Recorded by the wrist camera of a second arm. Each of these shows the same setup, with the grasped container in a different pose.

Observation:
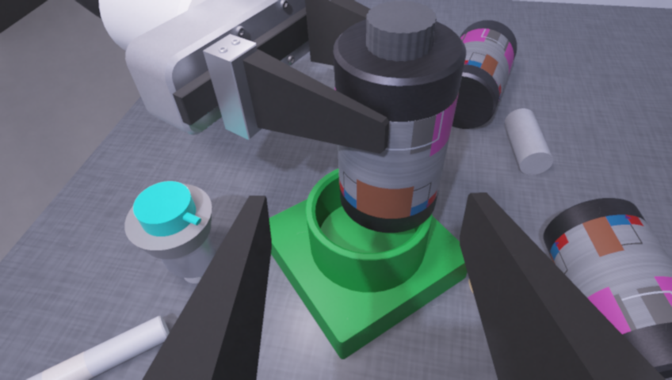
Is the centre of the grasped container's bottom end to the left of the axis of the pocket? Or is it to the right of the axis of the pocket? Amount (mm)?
right, 10.9 mm

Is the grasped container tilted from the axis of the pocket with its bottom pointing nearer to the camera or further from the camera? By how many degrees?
0.0°

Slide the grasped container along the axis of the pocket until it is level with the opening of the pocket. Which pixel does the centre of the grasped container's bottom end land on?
(387, 197)

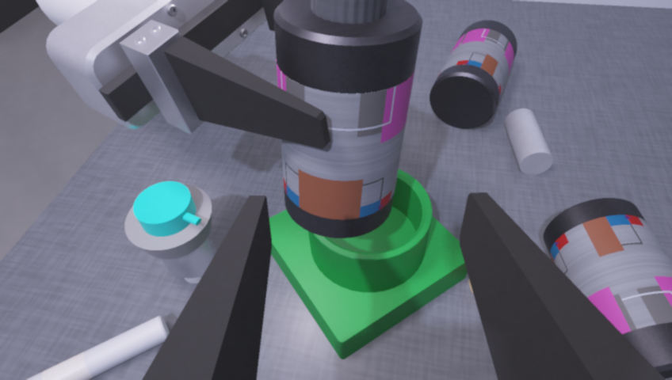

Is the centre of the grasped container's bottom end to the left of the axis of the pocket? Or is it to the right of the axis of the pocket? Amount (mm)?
left, 16.6 mm

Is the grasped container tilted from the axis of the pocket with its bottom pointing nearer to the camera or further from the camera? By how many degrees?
nearer, 6.2°

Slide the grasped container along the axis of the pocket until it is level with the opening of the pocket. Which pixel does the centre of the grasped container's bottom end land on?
(339, 226)

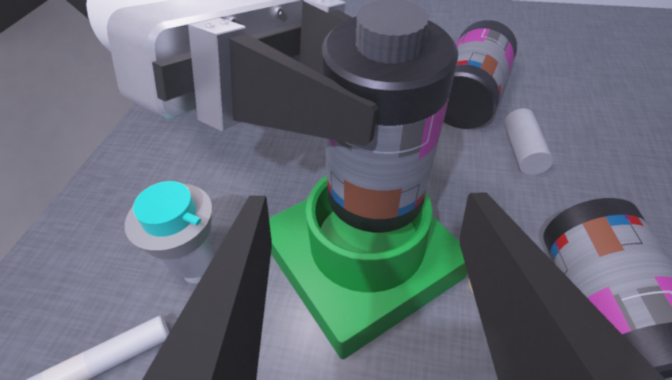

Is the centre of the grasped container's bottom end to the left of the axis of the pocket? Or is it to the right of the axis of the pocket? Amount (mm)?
right, 3.9 mm

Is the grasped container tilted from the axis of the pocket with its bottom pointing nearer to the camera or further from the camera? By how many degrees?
further, 2.4°

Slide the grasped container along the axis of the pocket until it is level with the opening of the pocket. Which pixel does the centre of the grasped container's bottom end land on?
(375, 199)
